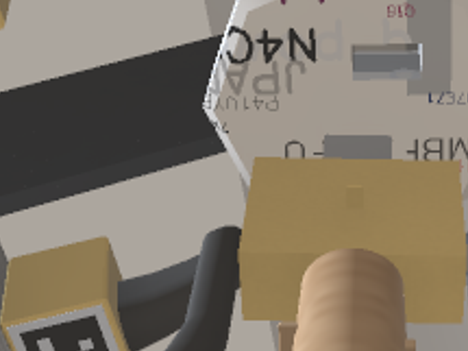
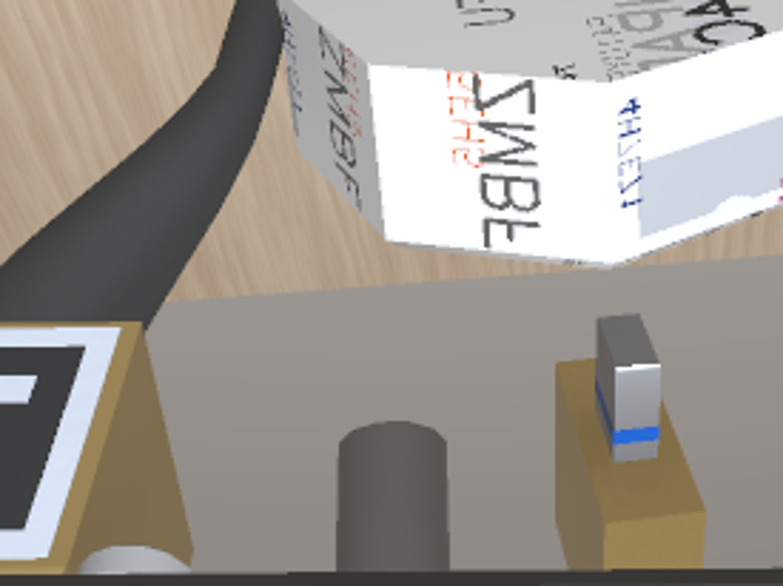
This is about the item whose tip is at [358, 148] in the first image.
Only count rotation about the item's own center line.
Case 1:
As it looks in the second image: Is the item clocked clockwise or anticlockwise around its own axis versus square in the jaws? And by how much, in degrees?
0°
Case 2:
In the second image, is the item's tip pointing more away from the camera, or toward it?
Toward
